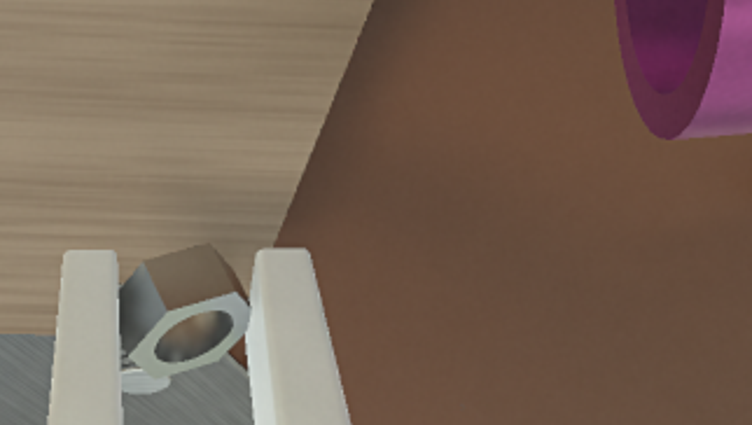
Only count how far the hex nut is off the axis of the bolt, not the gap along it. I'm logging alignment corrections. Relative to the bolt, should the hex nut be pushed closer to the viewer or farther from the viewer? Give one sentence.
It should be pushed farther from the viewer.

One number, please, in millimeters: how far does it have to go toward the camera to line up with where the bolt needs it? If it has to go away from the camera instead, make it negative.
-33.2 mm

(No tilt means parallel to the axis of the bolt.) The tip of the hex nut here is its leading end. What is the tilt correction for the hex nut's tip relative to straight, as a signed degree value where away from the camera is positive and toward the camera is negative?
-5°

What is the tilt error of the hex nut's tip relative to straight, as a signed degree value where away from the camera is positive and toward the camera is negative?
+5°

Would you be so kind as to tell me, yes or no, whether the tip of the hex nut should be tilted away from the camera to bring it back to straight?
No

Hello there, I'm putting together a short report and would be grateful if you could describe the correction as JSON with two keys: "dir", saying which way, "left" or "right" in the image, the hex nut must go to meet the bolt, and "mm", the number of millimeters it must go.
{"dir": "left", "mm": 3.5}

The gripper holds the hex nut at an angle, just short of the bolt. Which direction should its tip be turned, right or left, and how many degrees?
Right, 21 degrees

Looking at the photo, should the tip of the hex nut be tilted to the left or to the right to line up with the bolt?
To the right.

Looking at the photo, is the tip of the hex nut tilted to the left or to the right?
To the left.
